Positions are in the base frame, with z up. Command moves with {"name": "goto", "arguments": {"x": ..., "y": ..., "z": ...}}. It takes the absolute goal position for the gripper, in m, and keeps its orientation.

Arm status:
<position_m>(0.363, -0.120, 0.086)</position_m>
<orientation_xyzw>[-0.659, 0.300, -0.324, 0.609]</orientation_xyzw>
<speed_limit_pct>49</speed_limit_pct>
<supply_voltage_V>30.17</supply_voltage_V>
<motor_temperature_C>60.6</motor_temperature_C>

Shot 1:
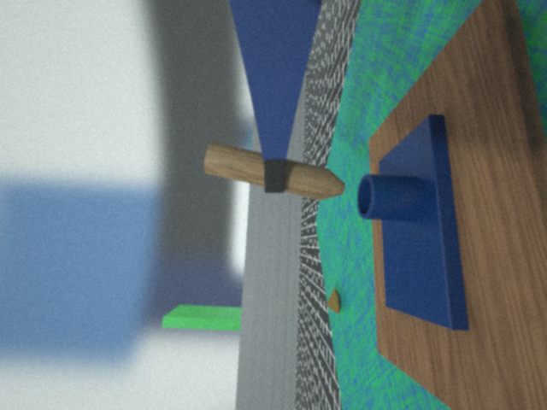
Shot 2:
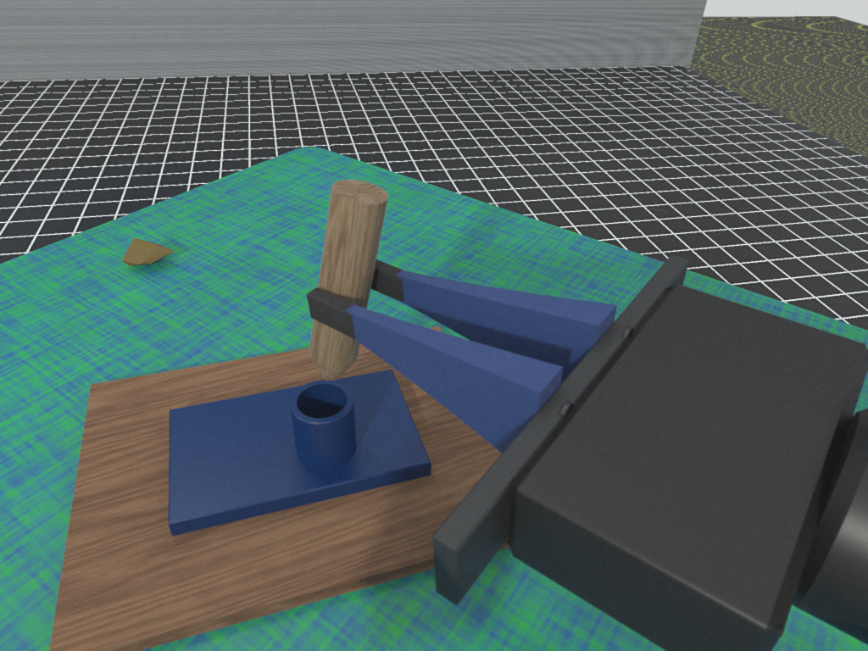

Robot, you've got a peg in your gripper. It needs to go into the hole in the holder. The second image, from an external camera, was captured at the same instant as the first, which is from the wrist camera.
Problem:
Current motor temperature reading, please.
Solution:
60.6 C

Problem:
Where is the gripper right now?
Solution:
(0.363, -0.120, 0.086)
